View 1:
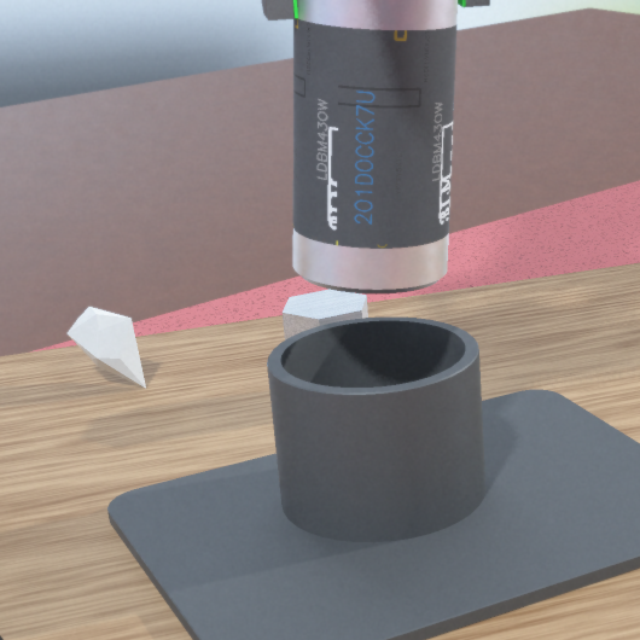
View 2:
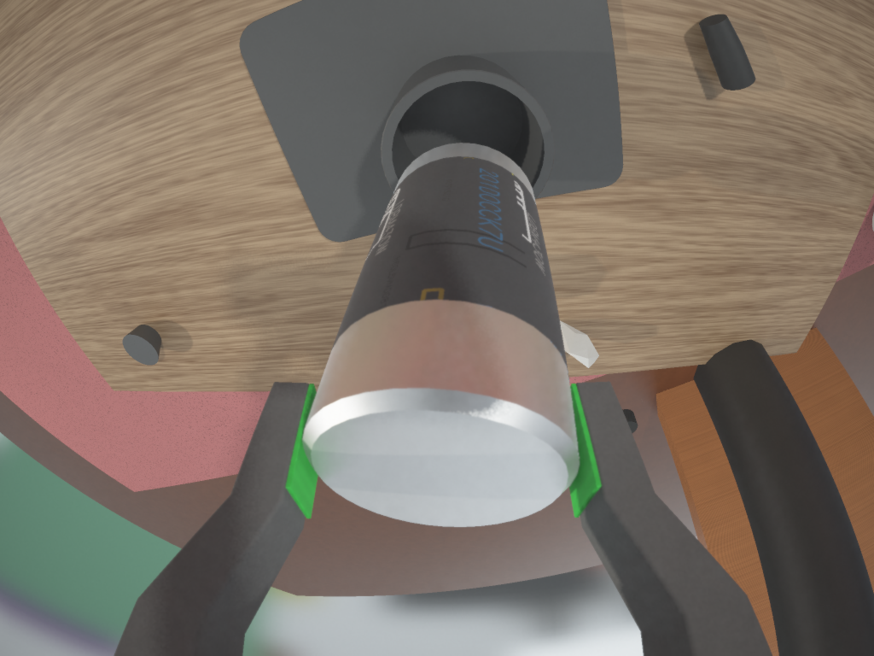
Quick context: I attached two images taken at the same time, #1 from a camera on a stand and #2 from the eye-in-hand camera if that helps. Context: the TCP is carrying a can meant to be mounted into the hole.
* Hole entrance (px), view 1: [373, 352]
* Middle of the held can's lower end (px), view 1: [370, 273]
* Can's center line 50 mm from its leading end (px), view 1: [374, 111]
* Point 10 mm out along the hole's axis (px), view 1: [371, 321]
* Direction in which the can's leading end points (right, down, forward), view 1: [-0.06, 0.94, 0.34]
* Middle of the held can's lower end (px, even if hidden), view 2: [464, 207]
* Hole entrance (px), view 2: [468, 155]
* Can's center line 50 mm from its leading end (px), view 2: [455, 303]
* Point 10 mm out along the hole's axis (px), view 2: [470, 164]
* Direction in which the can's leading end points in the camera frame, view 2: [0.09, -0.69, 0.72]
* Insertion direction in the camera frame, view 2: [0.00, -0.68, 0.73]
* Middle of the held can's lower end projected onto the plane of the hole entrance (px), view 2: [461, 181]
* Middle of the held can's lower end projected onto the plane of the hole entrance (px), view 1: [375, 339]

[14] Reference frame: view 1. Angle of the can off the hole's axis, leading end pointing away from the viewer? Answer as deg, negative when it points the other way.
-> -1

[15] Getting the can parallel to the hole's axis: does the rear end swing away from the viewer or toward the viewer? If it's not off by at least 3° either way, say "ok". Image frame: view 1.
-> ok

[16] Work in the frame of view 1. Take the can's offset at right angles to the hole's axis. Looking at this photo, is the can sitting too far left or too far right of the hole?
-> It's sitting too far right.

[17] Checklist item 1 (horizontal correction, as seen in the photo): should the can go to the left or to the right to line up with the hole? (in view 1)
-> Left

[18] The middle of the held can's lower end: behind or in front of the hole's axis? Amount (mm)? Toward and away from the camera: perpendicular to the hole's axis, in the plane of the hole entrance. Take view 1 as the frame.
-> Behind, 11.1 mm

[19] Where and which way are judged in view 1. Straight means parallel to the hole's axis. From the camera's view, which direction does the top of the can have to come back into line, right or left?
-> Left

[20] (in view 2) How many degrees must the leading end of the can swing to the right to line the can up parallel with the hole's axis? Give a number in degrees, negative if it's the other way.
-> -5
